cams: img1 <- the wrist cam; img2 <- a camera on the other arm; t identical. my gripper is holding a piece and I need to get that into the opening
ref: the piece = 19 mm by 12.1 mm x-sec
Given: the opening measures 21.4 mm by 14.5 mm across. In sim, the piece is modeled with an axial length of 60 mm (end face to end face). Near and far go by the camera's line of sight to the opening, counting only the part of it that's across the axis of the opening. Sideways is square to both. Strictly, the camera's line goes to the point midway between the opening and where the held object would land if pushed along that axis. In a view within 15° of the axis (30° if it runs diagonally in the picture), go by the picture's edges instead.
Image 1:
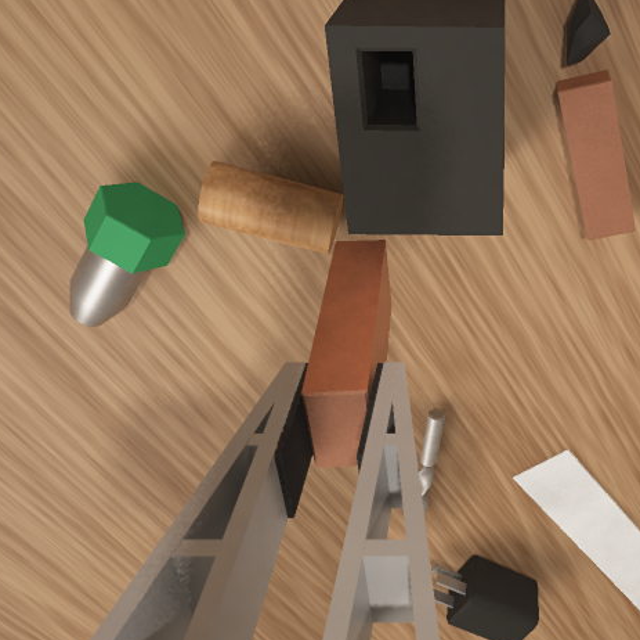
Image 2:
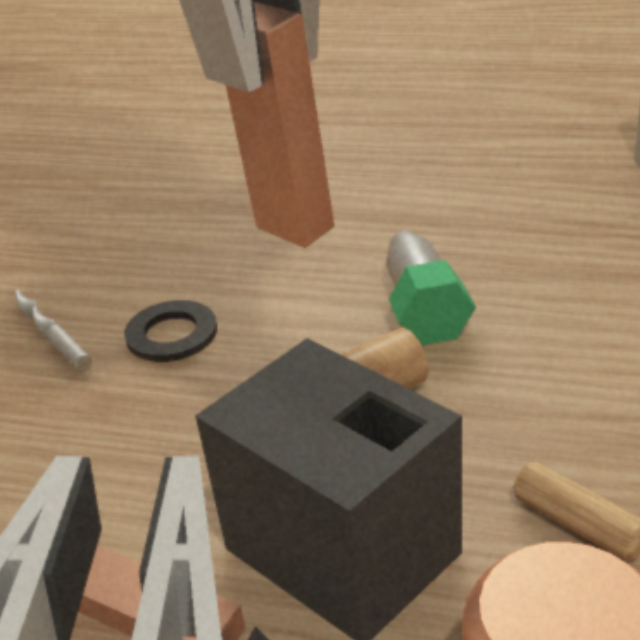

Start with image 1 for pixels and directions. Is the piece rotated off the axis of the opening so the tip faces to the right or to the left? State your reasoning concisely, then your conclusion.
Tip at (364, 273)
50 mm back along its center line: (345, 398)
If it were straight, that would be at (328, 398)
The difference has a component of 16.4 px to the right
At about 5.03 px/mm, that's 16.4 / 5.03 = 3.3 mm
Its tail end leans asin(3.3 / 50) = 4° that way, so its tip points to the left
So: left
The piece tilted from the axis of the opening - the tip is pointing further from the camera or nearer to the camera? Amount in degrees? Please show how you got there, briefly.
If it were straight, the piece would be seen about 32° from end-on
It's seen about 31° from end-on
Its tail end leans 32 - 31 = 1° nearer to the camera, so its tip points further from the camera
So: further, 1°
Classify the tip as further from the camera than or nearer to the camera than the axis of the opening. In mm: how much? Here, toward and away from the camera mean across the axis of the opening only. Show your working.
Image 1: tip at (364, 273), opening at (389, 90)
Image 2: tip at (295, 228), opening at (380, 420)
Let g be the gap along the axis, d the offset away from image 1's camera, and s the offset to the right in image 1
s ≈ 8.9 mm
In image 1 it looks 43.6 mm out along the axis: 0.34 g + 0.94 d - 0.05 s = 43.6
In image 2 it looks 54.9 mm out along the axis: 0.75 g + 0.6 d - 0.28 s = 54.9
Solving: g = 54.9 mm, d = 27.0 mm
So: further, 27.0 mm
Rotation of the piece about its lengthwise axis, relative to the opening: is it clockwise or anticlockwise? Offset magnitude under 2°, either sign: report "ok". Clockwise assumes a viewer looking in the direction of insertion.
ok
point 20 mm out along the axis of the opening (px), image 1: (380, 114)
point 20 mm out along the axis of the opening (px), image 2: (376, 367)
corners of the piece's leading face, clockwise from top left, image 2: (259, 229), (286, 210), (332, 228), (305, 248)
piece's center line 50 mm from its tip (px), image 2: (263, 56)
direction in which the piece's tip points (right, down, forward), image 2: [0.13, 0.71, 0.69]
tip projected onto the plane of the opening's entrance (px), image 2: (314, 380)
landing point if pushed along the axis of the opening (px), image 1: (391, 183)
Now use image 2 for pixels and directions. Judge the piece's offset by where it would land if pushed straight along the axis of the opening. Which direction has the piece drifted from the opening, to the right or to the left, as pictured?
It has drifted to the left.
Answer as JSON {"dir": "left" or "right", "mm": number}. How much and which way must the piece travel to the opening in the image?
{"dir": "right", "mm": 18.7}
